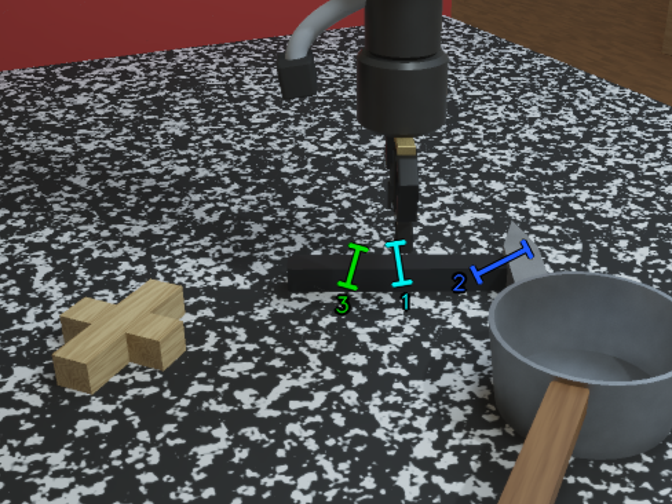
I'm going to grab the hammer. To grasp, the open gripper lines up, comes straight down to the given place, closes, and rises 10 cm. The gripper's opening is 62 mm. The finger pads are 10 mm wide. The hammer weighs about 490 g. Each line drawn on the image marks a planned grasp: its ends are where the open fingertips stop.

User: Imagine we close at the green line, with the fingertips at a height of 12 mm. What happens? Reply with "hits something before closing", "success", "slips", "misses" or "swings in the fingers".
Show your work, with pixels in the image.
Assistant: Open fingertips: (347, 285) and (358, 247)
Way in: clear.
The fingers overlap it by 7 mm from their tips.
Width at the pads: 24 mm
Once gripped, the pads press on it about 5° from head-on.
Weight: about 490 g
Center of mass: (510, 270), 122 mm horizontally from the middle of where it's gripped
That's more twist than the pads can resist.
Answer: swings in the fingers
